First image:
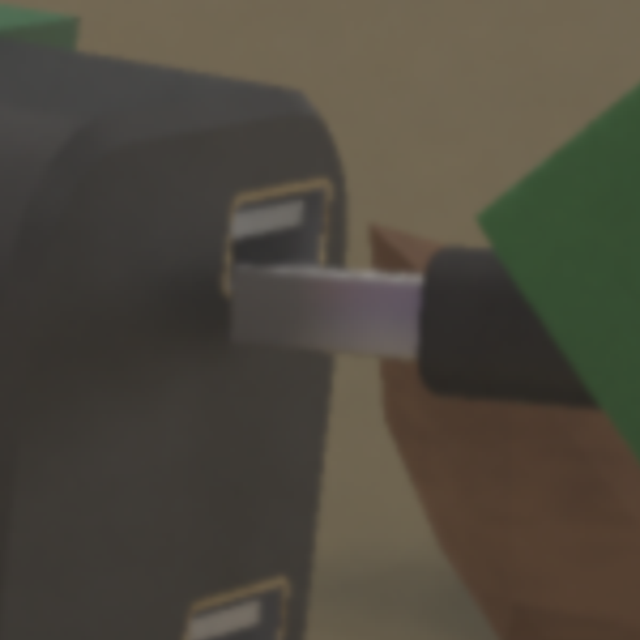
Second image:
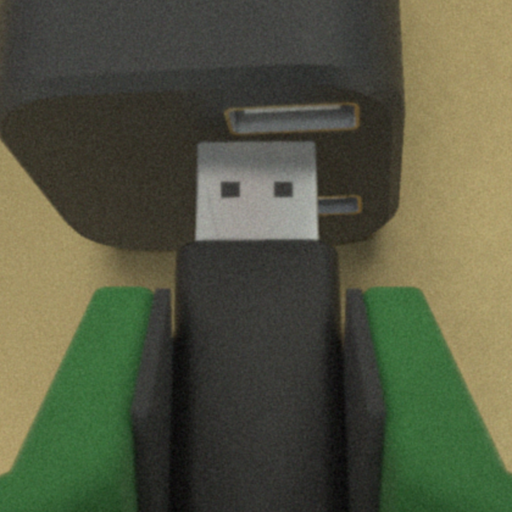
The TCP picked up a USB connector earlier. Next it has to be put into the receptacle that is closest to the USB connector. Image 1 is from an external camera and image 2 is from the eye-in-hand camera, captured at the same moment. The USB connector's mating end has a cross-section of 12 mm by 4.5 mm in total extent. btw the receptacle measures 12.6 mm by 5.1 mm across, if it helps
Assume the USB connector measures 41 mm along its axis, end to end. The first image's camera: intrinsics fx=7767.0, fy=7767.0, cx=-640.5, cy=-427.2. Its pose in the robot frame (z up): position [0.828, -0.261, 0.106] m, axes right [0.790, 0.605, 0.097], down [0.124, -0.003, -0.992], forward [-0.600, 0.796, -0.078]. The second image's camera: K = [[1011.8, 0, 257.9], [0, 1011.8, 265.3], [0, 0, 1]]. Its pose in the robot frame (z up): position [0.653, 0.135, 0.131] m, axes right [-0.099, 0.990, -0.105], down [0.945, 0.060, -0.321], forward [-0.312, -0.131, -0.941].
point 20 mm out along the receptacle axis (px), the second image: [294, 308]
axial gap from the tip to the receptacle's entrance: 2 mm
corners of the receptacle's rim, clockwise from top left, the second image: [227, 110], [354, 104], [355, 127], [234, 133]
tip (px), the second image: [256, 151]
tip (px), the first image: [272, 305]
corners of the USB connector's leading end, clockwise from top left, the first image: [231, 264], [316, 267], [312, 345], [226, 345]
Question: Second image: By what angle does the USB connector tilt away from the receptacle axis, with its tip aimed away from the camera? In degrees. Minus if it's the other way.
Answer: +6
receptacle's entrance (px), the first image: [277, 237]
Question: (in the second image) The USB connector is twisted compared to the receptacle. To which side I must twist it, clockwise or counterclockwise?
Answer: Counterclockwise
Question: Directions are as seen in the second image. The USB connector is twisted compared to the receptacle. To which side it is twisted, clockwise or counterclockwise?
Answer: Clockwise
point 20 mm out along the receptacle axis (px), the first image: [601, 297]
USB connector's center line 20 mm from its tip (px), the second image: [257, 332]
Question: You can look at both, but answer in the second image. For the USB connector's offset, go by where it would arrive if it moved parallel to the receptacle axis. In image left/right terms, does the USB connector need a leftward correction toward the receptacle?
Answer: No
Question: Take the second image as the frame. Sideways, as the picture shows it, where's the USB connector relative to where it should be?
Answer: Too far left
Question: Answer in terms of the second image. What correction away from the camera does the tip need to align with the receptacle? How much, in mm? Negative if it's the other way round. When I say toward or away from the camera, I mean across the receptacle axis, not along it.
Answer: -4
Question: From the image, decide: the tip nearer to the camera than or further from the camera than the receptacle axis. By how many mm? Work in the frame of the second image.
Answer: further, 4 mm
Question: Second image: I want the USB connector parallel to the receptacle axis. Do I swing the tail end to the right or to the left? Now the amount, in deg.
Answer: 0 degrees
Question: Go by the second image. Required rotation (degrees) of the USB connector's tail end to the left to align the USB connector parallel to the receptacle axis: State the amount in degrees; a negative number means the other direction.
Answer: 0
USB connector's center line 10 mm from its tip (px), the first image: [436, 318]
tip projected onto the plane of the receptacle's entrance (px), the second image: [256, 135]
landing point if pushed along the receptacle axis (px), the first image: [241, 299]
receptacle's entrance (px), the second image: [292, 118]
